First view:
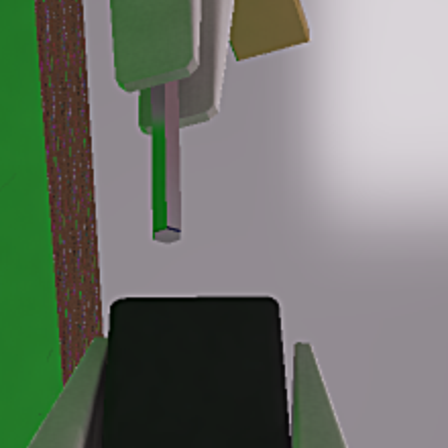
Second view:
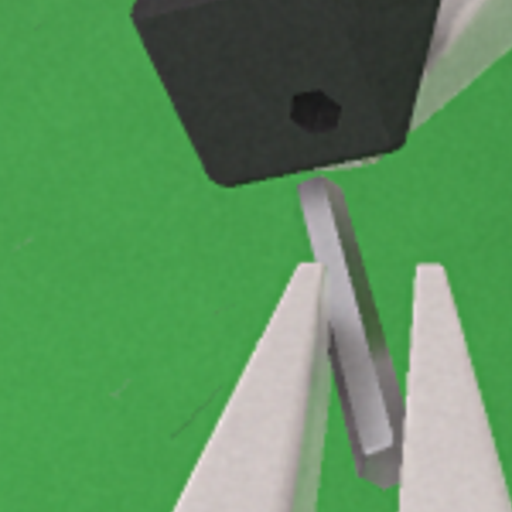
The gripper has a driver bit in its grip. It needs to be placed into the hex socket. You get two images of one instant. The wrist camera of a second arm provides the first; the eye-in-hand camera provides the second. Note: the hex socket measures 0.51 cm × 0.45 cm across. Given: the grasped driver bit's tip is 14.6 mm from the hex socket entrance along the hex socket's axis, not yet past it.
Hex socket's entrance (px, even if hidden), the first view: [165, 330]
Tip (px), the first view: [167, 236]
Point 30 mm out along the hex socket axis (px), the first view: [166, 183]
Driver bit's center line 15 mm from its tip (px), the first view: [165, 143]
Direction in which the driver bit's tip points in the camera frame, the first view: [0.04, 0.91, -0.41]
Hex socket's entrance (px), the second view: [314, 112]
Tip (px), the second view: [316, 196]
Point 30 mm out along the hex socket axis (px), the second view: [248, 318]
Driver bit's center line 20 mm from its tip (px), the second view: [351, 325]
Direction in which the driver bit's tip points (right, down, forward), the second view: [-0.20, -0.55, 0.81]
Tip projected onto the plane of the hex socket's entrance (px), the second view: [345, 103]
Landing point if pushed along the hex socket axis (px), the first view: [166, 313]
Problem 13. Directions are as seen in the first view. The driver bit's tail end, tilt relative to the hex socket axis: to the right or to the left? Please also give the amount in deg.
1° left
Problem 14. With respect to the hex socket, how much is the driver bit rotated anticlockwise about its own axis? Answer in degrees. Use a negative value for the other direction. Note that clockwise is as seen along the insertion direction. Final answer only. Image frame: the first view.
1
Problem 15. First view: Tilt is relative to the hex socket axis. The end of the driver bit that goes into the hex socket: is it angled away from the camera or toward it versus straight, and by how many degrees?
Away from the camera, 18°
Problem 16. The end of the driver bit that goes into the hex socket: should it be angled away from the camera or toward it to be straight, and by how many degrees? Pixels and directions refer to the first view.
Toward the camera, 18°
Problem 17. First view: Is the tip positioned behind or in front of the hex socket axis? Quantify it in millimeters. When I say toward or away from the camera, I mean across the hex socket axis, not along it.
3 mm in front
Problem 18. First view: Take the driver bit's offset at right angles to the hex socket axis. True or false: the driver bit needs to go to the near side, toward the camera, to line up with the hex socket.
False
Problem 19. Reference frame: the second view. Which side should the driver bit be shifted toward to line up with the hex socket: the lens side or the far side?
the far side
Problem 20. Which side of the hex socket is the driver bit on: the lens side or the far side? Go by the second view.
the lens side
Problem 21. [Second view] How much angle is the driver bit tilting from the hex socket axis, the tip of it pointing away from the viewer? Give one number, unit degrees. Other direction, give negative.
10
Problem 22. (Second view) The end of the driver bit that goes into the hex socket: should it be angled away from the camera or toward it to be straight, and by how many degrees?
Toward the camera, 10°
